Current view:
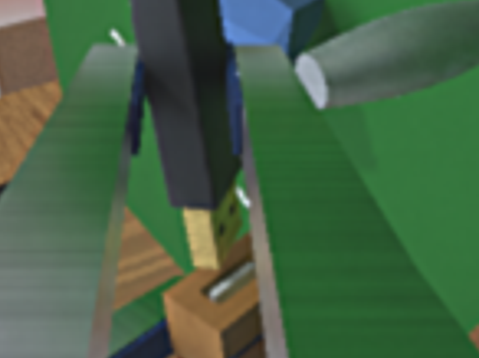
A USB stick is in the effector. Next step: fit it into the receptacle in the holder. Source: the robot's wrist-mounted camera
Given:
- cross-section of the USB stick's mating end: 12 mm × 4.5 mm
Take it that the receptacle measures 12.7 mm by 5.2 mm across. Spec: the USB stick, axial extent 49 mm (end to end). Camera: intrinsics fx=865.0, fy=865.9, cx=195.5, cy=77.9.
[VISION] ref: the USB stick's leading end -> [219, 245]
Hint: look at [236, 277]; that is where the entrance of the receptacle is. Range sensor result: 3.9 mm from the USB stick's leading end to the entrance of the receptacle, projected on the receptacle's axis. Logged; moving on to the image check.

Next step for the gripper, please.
Tilt the USB stick's back end 2° towards the camera, pivoting on its tip. Twist it 26° clockwise, as seen from its back end. Move the USB stick 2.1 mm right and 3.8 mm towards the camera. Then slide it straight in.
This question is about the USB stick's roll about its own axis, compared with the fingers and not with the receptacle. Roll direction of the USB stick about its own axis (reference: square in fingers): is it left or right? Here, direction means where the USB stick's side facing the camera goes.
Left
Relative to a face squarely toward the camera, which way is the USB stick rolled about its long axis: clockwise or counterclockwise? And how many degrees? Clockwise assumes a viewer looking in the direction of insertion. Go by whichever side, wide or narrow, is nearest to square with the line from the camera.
Clockwise, 26°
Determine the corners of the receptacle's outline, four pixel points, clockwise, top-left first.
[197, 291], [251, 250], [274, 263], [219, 305]
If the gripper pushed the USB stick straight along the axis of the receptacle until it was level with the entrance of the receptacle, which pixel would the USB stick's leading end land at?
[222, 263]
